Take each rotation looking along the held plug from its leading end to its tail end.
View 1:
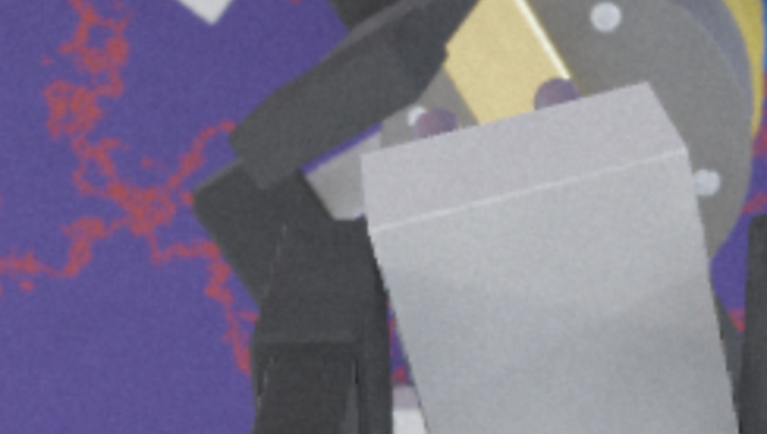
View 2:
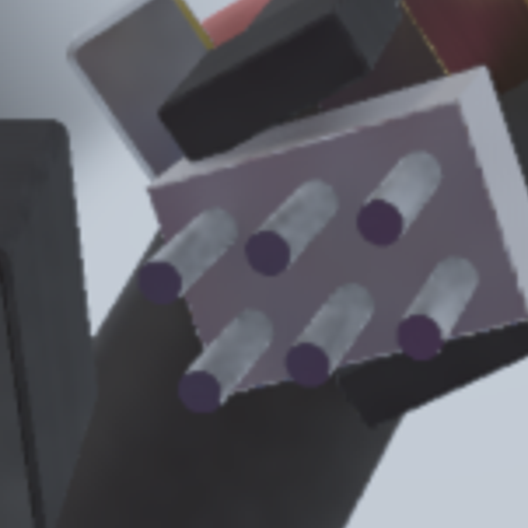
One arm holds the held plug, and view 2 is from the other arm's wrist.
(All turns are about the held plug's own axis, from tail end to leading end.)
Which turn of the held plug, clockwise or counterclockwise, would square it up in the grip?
counterclockwise
